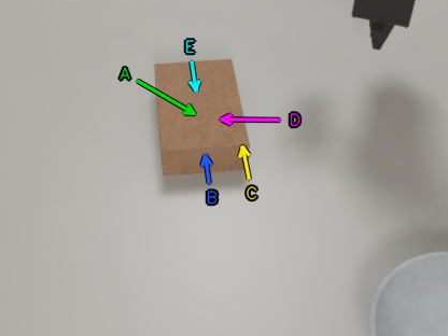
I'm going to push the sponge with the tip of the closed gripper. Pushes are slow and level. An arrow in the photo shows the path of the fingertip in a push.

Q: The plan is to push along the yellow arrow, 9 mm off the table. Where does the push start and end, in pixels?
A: From (248, 178) to (242, 147)

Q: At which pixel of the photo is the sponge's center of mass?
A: (199, 114)

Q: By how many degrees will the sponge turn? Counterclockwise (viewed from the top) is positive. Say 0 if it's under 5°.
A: 11
